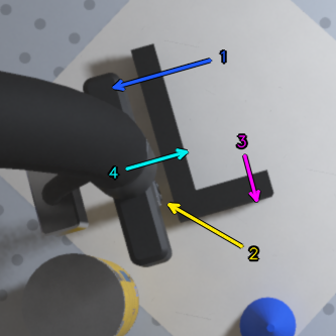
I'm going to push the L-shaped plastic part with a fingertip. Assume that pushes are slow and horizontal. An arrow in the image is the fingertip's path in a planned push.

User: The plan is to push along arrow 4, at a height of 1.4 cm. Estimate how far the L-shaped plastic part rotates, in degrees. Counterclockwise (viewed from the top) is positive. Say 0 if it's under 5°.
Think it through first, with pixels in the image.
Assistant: The push goes from (127, 168) to (186, 151).
In the image, it goes mostly right.
The center of mass is at (187, 151).
The push's line passes through the center of mass.
Pushing right, through the center of mass, slides it with almost no turn.
Answer: 0
